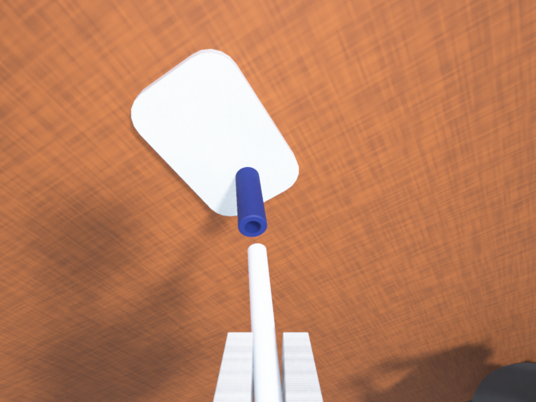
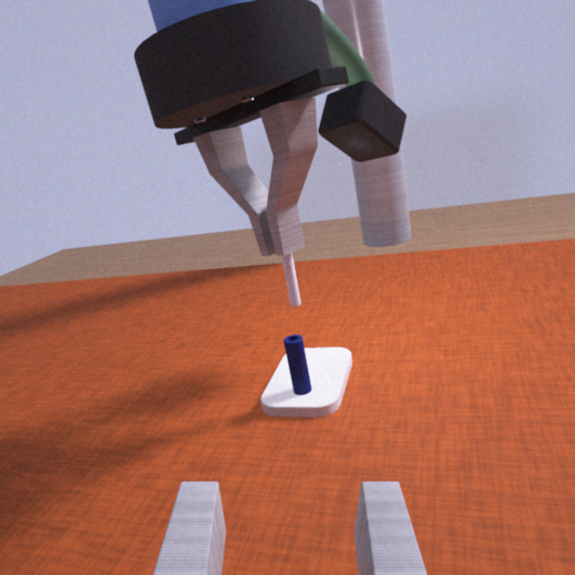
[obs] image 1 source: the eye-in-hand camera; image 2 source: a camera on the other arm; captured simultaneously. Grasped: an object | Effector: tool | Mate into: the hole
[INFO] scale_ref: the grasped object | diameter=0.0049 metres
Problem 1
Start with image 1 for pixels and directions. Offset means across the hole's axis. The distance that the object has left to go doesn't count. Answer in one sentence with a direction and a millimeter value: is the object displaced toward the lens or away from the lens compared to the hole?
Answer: It is displaced 5 mm toward the lens.
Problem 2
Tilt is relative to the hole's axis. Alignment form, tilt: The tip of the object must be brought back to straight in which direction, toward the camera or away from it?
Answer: The tip must be brought back 2° toward the camera.
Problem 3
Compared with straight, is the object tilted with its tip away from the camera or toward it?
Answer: It's tilted with its tip away from the camera.
